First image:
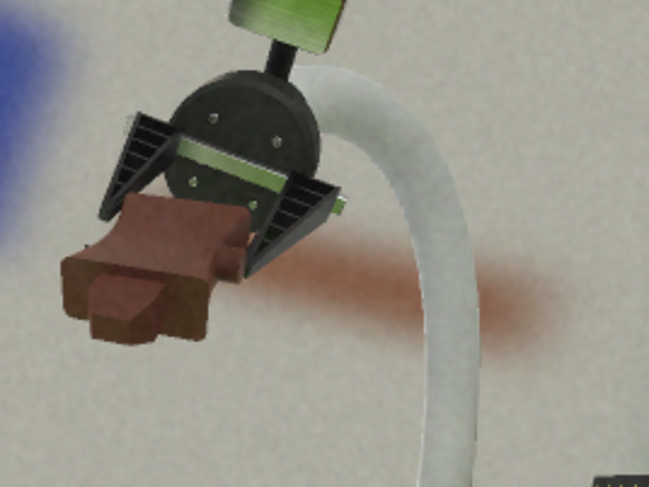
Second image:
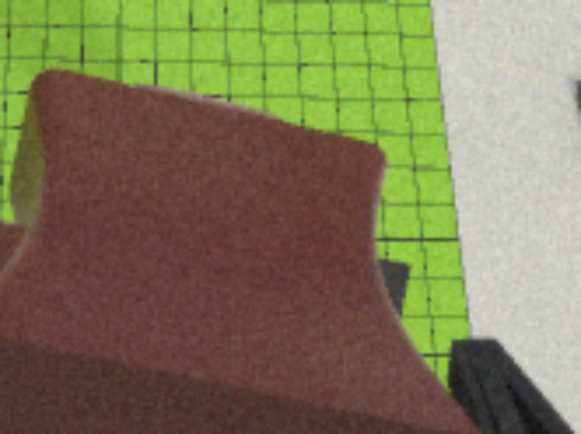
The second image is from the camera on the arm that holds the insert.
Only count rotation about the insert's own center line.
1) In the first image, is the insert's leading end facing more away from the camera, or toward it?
toward
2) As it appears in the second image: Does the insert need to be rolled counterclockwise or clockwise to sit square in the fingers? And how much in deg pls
15 degrees counterclockwise
